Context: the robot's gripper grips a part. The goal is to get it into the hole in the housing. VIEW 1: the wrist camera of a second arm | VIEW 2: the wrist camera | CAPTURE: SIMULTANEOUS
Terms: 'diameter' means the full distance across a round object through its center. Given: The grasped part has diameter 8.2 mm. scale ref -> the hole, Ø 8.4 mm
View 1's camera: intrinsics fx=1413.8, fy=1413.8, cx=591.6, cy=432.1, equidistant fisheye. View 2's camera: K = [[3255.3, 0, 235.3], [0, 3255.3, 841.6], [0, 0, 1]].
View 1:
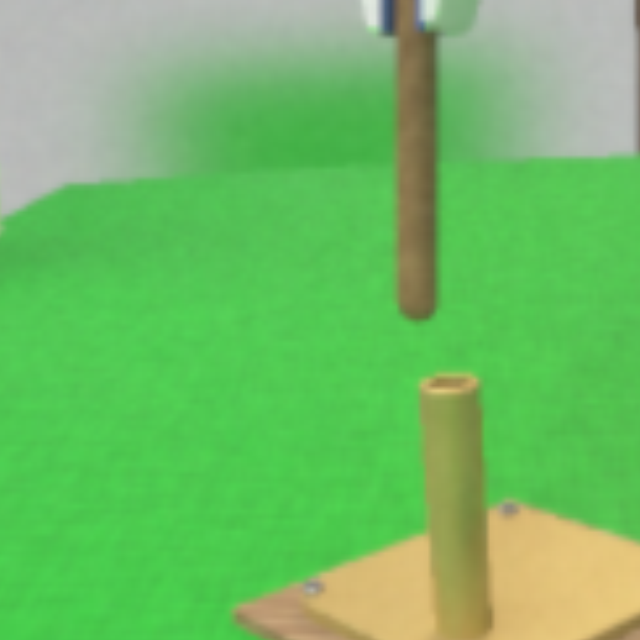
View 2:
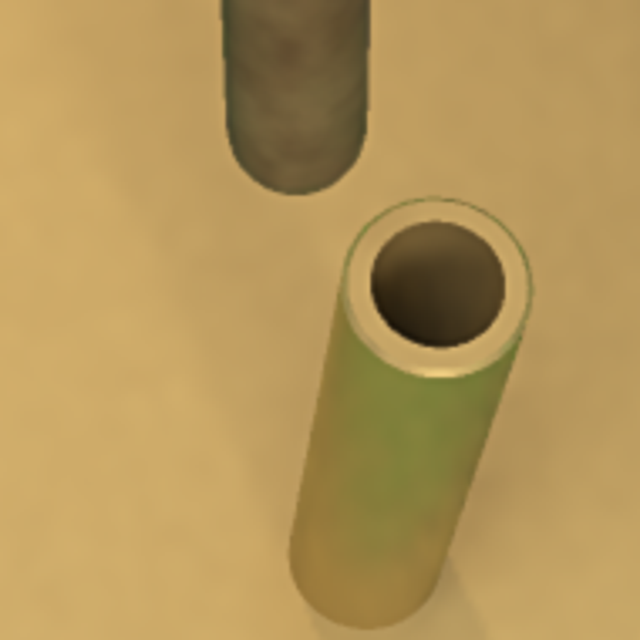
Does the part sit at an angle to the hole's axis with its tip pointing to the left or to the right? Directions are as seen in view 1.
Left

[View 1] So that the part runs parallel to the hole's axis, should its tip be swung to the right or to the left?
Right

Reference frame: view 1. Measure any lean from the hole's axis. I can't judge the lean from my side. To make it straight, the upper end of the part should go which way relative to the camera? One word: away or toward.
toward

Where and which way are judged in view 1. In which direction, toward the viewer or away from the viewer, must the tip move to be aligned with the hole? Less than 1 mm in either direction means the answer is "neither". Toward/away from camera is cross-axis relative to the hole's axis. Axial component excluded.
Toward

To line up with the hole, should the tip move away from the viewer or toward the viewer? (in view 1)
Toward

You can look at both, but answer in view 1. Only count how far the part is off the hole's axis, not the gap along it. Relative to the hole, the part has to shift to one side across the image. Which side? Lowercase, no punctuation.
right
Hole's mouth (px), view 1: (449, 382)
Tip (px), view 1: (418, 321)
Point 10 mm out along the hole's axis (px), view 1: (446, 332)
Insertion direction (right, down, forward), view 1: [0.02, 0.95, 0.32]
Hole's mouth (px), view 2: (438, 284)
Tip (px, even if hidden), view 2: (297, 162)
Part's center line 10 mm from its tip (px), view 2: (296, 61)
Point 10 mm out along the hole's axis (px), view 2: (456, 216)
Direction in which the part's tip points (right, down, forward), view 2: [0.02, 0.37, 0.93]
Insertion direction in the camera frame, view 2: [-0.05, 0.23, 0.97]
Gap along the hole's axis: 10.5 mm
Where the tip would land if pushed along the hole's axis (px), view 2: (286, 236)
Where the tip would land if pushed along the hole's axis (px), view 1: (421, 372)
